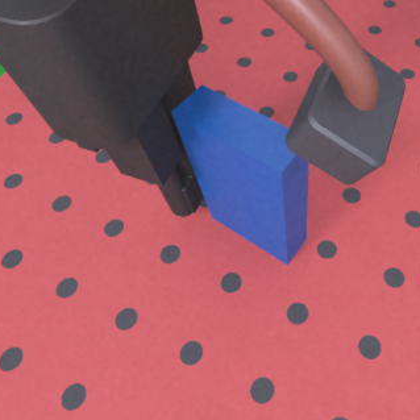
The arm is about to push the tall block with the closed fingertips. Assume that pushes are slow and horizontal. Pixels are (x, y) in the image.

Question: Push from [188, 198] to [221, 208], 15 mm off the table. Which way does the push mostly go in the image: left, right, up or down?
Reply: right

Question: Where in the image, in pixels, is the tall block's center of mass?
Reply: [250, 186]

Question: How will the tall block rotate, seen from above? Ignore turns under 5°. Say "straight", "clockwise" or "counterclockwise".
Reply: straight
